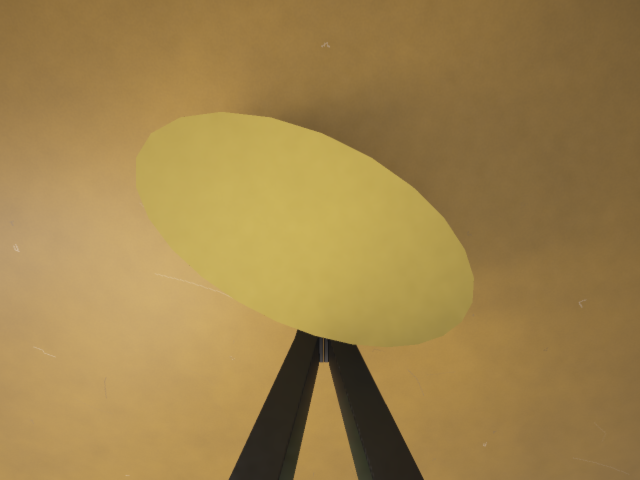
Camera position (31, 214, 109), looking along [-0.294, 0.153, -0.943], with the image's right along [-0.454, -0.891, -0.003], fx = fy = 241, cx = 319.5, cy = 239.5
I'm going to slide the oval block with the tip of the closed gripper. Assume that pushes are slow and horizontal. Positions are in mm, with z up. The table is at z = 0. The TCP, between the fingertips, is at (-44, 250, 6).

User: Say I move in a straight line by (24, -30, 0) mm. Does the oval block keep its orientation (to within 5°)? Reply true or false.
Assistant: false

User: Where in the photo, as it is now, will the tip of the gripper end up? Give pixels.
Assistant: (357, 265)

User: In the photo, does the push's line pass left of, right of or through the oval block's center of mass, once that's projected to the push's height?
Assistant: Right of it

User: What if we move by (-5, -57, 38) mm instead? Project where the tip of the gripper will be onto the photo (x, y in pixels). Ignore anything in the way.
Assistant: (480, 349)

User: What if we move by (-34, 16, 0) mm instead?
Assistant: (325, 380)

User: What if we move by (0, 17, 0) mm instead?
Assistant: (294, 338)

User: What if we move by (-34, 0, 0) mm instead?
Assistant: (350, 370)
